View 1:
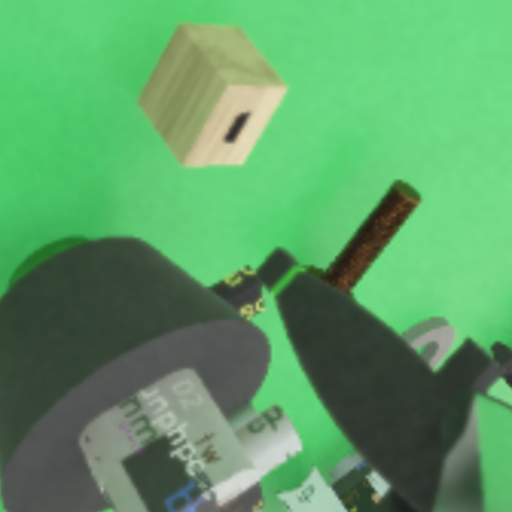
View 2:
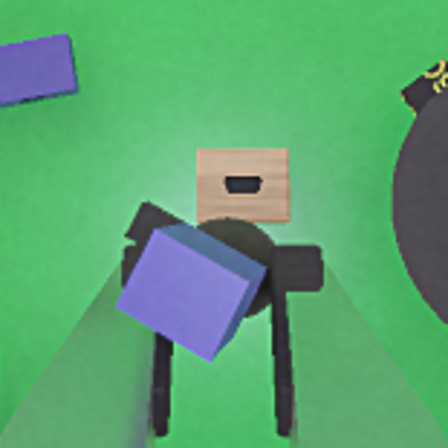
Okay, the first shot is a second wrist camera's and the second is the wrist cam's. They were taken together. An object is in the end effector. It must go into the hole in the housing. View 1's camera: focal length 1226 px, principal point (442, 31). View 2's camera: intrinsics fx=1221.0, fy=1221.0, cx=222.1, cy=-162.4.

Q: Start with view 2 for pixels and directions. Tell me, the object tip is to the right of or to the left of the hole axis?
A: Right

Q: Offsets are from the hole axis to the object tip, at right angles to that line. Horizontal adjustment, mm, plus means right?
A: -0.9 mm

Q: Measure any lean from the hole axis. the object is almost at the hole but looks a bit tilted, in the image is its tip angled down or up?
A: its tip is angled up.

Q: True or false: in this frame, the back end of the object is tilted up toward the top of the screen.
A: False

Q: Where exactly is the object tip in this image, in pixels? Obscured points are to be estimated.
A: (252, 255)

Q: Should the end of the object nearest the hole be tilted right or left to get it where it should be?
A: left

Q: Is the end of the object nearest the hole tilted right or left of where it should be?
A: right

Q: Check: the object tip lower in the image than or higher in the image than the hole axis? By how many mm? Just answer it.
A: Lower, 12.1 mm

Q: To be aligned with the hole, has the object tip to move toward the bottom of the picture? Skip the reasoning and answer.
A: No

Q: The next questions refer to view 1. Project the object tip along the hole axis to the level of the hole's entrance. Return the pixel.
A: (176, 132)

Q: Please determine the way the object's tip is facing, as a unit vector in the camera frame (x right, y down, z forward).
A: [-0.62, -0.52, 0.59]

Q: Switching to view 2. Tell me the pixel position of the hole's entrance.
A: (243, 185)

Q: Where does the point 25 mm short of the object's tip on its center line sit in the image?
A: (235, 264)

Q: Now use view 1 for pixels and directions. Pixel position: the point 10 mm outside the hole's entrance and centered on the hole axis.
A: (266, 167)

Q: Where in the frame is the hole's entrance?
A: (236, 127)

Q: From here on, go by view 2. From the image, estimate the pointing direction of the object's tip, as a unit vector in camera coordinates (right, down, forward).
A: [0.12, 0.27, 0.95]

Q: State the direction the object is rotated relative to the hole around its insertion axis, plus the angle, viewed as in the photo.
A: clockwise, 28°

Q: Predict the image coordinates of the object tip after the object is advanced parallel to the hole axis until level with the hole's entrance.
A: (248, 253)

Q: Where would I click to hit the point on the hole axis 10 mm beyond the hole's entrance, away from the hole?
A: (243, 182)

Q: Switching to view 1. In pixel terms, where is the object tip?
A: (268, 260)

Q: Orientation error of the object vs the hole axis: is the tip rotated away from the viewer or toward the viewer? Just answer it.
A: Away

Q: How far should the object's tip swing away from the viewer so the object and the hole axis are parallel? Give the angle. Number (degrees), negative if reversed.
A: -6
